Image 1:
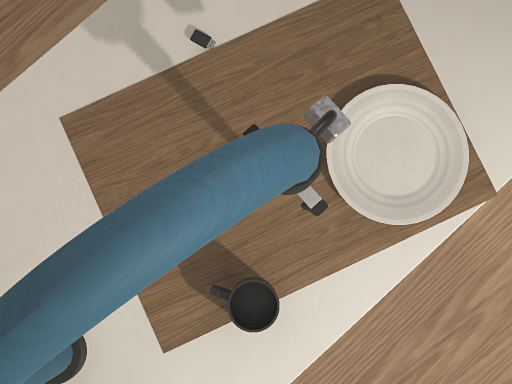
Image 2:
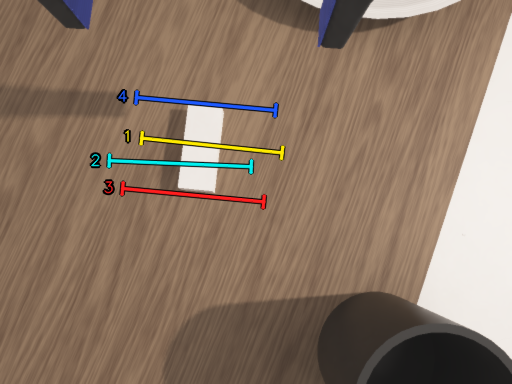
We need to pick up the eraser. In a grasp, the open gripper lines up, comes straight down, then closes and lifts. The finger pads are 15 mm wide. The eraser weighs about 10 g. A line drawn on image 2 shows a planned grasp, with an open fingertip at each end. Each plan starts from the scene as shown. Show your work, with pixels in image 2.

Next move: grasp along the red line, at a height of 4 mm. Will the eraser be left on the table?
Open fingertips: [122, 188] and [263, 201]
Way in: clear.
The fingers overlap it by 7 mm from their tips.
Width at the pads: 20 mm
Once gripped, the pads press on it head-on.
Weight: about 10 g
Center of mass: [201, 148], 25 mm horizontally from the middle of where it's gripped
The pads can hold that.
Answer: No

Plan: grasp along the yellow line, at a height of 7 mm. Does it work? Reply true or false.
Open fingertips: [141, 138] and [282, 152]
Way in: clear.
The fingers overlap it by 5 mm from their tips.
Width at the pads: 20 mm
Once gripped, the pads press on it head-on.
Weight: about 10 g
Center of mass: [201, 148], 3 mm horizontally from the middle of where it's gripped
The pads can hold that.
Answer: true
